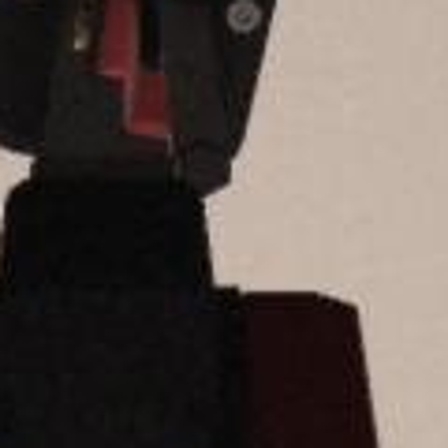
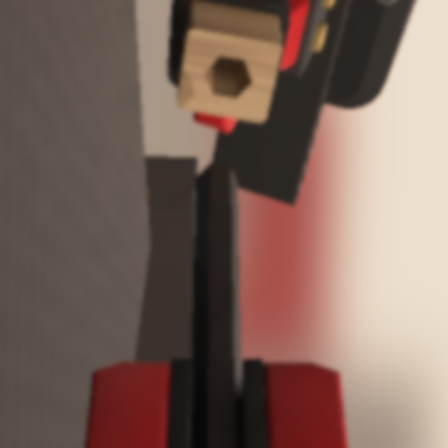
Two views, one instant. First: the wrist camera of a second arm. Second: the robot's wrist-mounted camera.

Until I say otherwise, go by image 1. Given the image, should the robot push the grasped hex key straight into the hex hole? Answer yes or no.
No. Turn the grasped hex key 2 deg counterclockwise, as seen from its rear end. Move the grasped hex key 7.7 mm left. Then guide it straight in.
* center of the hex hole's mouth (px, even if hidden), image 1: (104, 228)
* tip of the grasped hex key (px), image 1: (202, 170)
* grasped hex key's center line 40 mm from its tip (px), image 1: (181, 13)
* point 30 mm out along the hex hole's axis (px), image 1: (104, 85)
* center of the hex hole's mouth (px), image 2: (228, 77)
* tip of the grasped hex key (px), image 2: (216, 179)
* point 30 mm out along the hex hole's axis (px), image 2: (230, 226)
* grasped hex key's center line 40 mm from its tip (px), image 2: (216, 420)
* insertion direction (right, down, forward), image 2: [-0.03, -0.75, 0.66]
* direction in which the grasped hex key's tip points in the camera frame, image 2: [-0.03, -0.75, 0.66]
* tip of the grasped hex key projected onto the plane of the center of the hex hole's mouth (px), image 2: (216, 132)
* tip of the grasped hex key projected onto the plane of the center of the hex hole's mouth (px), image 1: (209, 226)

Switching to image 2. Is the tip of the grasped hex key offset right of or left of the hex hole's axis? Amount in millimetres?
left, 1.5 mm

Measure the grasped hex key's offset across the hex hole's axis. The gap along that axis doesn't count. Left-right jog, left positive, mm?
-1.5 mm
